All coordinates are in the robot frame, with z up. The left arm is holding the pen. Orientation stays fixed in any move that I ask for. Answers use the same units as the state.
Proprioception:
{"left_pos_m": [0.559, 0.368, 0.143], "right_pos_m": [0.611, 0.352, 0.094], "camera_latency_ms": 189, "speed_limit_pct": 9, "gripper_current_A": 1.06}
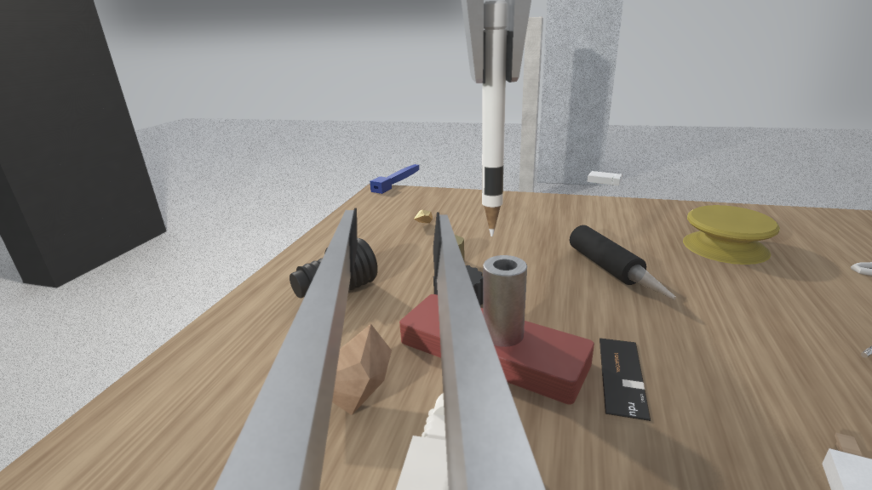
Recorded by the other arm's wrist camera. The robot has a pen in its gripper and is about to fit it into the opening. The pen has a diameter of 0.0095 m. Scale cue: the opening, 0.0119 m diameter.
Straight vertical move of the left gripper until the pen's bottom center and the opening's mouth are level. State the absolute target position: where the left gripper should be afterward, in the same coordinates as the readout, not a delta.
[0.559, 0.368, 0.127]
